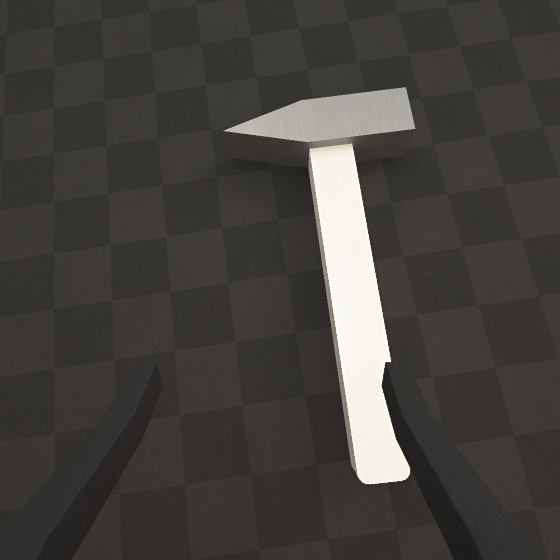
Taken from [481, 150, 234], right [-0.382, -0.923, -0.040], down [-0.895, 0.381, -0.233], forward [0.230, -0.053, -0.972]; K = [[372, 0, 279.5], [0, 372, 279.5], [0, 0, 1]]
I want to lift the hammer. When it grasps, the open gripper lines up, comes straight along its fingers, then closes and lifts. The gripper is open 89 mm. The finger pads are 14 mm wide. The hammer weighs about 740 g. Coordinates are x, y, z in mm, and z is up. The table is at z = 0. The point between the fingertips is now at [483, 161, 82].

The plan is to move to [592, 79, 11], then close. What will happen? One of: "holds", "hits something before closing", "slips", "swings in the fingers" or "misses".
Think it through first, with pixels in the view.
Open fingertips: [261, 169] and [396, 165]
Their height above the table: 11 mm
Way in: clear.
The fingers overlap it by 23 mm from their tips.
Width at the pads: 28 mm
Once gripped, the pads press on it head-on.
Weight: about 740 g
Center of mass: [334, 147]
The pads can hold that.
Answer: holds

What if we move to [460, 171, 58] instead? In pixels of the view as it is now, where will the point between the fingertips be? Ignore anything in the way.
[269, 431]

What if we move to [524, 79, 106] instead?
[426, 183]

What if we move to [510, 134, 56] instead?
[303, 298]

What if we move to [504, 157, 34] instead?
[267, 332]
